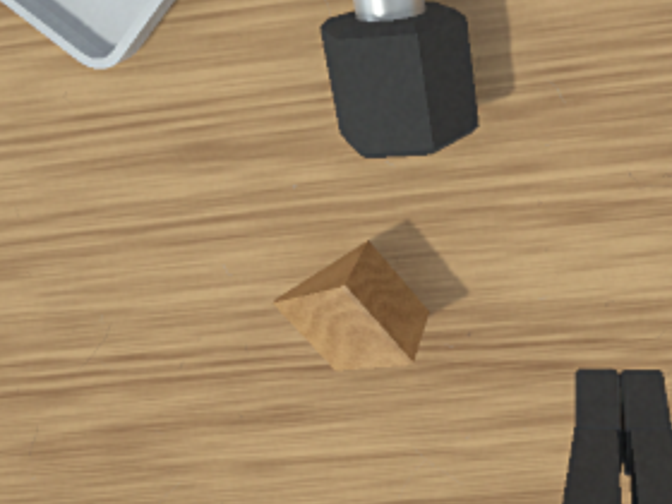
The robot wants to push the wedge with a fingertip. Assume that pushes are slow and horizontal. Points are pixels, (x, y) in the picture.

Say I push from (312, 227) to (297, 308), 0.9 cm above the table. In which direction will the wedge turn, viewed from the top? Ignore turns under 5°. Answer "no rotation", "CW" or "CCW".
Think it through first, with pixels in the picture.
In the picture, it goes mostly down.
The center of mass is at (358, 313). Projected to the push's height, it's at (360, 308).
The push's line passes left of the center of mass.
Pushing down, left of the center of mass, turns it counterclockwise.
Answer: CCW
